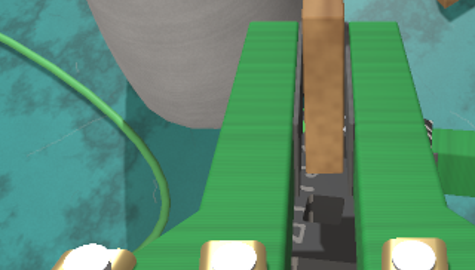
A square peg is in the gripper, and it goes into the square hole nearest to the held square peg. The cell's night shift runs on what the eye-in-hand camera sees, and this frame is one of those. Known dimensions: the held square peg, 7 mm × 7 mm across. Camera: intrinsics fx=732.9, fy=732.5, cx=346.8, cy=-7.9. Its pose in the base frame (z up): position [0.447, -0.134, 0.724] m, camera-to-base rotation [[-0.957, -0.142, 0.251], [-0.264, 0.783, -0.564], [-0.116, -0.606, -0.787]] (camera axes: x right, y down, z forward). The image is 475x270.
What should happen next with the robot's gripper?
Turn the square peg 9° clockwise, as seen from its tail end. Then slide it straight in.

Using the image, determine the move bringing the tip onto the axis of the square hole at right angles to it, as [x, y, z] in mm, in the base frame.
[0.1, 0.1, 0.1]

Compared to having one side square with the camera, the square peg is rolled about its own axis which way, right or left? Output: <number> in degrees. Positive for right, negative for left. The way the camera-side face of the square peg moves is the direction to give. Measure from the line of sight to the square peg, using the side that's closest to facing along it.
0

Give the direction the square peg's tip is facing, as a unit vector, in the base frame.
[0.00, 0.43, -0.90]

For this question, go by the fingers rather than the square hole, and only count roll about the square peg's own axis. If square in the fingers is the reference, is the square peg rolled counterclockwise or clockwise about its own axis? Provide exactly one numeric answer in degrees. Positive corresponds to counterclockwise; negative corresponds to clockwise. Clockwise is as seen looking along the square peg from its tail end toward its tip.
0
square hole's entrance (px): [324, 209]
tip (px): [324, 161]
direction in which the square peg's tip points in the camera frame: [-0.01, 0.89, 0.47]
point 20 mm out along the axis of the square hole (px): [323, 127]
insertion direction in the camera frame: [-0.01, 0.89, 0.46]

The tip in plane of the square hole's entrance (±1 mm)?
no
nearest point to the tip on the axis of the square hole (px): [323, 162]
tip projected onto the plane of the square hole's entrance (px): [324, 208]
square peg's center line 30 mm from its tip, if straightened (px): [324, 23]
